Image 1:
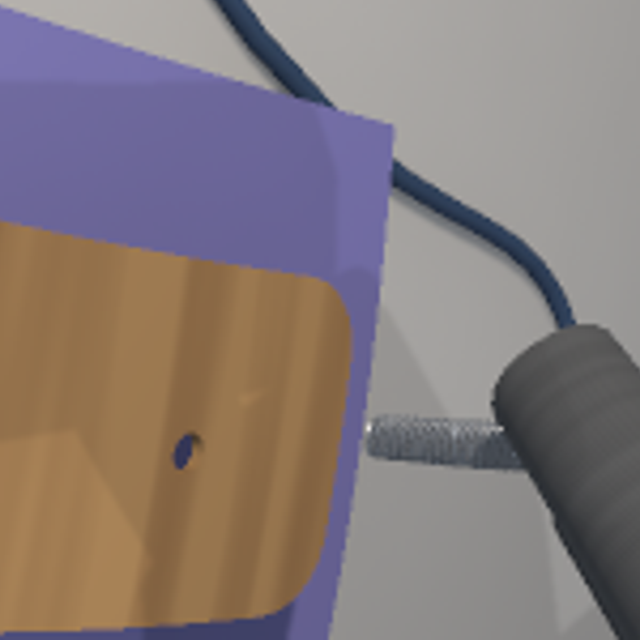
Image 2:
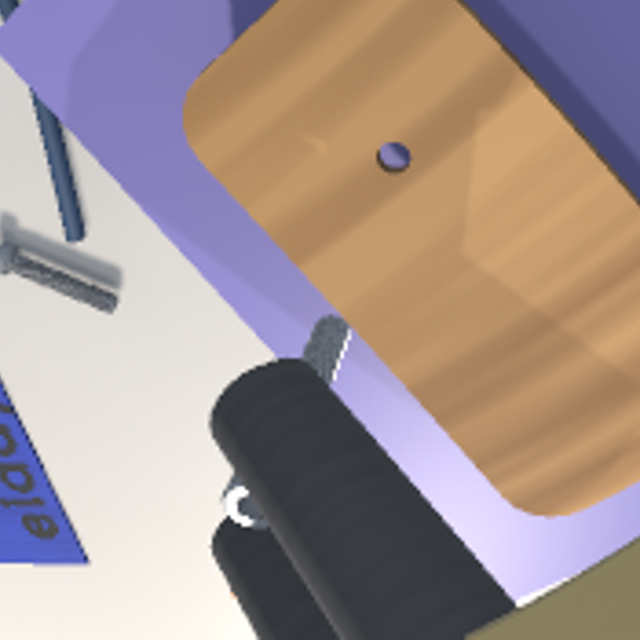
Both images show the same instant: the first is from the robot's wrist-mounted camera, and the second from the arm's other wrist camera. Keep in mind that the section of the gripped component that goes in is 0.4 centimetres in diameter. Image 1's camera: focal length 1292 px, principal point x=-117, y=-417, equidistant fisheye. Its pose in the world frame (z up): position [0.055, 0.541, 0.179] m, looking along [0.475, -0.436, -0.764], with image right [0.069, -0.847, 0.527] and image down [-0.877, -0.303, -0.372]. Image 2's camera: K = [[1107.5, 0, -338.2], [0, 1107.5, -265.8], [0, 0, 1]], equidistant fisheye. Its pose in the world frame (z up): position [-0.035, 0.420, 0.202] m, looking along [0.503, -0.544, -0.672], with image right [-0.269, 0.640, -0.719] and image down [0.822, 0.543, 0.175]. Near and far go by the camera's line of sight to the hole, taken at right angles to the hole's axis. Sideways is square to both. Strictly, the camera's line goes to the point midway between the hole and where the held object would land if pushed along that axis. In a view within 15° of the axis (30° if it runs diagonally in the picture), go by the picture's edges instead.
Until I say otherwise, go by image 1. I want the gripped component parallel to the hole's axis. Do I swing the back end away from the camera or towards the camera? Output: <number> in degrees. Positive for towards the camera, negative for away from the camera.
-2.8
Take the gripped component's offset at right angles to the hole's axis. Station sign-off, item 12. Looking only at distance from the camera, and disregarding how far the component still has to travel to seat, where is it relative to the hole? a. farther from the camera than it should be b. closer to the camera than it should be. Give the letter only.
b
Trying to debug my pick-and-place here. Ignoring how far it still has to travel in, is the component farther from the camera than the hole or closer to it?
Closer
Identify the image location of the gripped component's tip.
x=378, y=436
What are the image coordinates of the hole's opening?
x=188, y=452
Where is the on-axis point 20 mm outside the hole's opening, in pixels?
x=348, y=474
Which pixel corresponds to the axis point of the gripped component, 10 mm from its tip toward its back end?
x=474, y=444
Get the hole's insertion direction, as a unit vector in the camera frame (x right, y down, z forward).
[-0.53, 0.37, 0.76]
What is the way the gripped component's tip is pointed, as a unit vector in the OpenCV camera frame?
[-0.48, 0.38, 0.79]
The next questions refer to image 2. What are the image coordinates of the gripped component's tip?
x=332, y=329
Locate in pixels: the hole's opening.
x=393, y=157
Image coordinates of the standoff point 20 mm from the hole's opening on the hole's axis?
x=352, y=253
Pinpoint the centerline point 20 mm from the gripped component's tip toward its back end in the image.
x=273, y=468
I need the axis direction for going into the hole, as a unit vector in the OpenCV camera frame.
[0.72, -0.18, 0.67]
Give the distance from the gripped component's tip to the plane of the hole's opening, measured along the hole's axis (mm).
25.6 mm
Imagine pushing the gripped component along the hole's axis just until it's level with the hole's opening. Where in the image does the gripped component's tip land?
x=390, y=198
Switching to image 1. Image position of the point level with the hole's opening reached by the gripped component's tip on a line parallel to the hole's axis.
x=166, y=413
